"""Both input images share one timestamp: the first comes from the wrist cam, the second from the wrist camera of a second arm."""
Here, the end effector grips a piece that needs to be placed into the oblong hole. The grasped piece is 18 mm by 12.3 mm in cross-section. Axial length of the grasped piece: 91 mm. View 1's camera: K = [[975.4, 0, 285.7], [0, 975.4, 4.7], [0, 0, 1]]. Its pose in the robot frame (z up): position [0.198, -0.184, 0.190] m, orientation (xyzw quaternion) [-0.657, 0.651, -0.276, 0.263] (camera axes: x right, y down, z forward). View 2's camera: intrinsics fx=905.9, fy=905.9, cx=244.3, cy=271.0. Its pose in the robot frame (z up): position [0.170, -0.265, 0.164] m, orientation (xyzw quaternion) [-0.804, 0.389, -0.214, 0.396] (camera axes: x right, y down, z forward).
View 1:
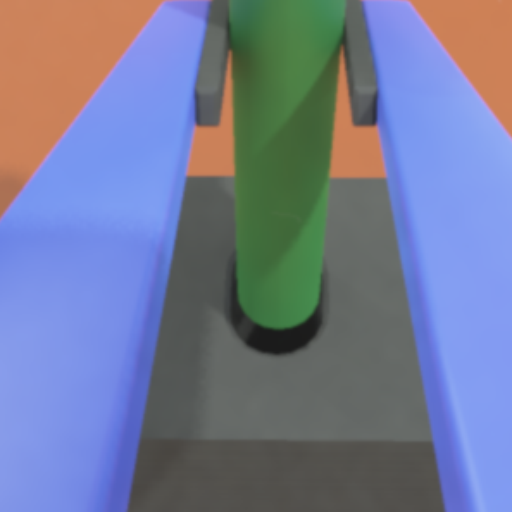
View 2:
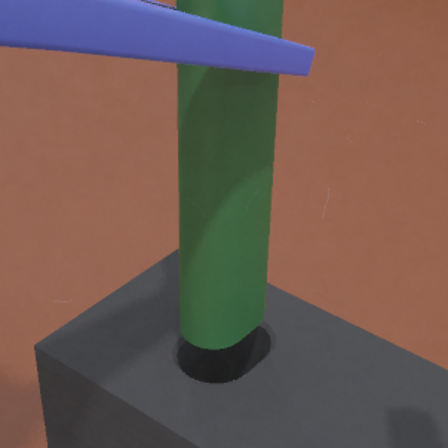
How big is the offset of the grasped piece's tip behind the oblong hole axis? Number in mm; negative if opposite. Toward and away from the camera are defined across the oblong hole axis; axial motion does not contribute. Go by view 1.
-1.1
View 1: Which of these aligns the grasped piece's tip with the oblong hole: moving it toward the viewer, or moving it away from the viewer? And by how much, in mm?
Away, 1.1 mm
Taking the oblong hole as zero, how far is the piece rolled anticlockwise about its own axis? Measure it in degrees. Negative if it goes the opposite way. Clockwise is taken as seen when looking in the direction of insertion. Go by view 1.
0
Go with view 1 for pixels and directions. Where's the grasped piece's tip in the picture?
(278, 272)
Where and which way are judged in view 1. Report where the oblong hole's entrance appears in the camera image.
(276, 290)
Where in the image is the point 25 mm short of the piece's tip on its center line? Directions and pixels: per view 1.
(281, 178)
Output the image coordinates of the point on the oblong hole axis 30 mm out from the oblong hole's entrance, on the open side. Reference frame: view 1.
(279, 181)
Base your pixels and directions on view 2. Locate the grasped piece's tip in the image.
(222, 319)
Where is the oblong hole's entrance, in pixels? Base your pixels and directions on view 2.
(224, 346)
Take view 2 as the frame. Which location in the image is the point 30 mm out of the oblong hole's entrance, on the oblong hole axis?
(228, 215)
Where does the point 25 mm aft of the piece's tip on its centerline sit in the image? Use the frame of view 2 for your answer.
(225, 207)
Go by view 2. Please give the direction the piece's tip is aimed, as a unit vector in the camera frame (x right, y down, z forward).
[-0.03, 0.80, 0.60]
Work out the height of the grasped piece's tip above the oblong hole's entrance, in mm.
7.4 mm
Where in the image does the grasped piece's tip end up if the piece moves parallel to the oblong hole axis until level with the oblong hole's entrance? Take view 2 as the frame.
(222, 349)
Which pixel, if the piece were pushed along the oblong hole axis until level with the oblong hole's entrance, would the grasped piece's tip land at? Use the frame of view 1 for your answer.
(278, 296)
